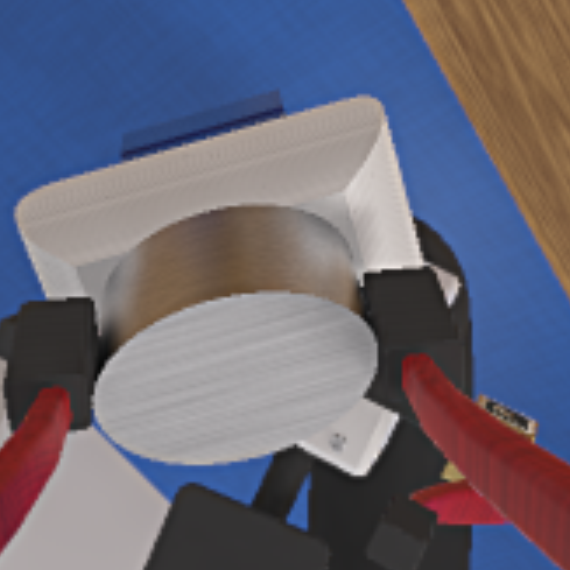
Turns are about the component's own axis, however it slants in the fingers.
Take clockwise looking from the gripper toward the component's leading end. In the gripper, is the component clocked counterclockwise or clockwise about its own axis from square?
counterclockwise

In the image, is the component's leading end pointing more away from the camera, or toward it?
away

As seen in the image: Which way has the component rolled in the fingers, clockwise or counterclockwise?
counterclockwise

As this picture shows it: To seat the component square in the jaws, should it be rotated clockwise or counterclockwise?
clockwise

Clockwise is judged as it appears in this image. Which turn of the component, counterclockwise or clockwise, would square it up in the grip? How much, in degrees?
11.9 degrees clockwise
